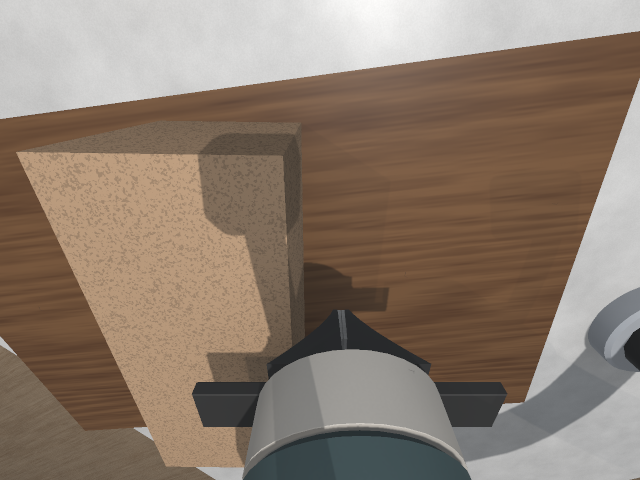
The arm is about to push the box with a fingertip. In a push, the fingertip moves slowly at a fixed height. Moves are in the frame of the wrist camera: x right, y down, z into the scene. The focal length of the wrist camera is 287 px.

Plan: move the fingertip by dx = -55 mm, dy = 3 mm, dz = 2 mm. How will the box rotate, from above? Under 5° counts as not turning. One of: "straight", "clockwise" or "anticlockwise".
straight
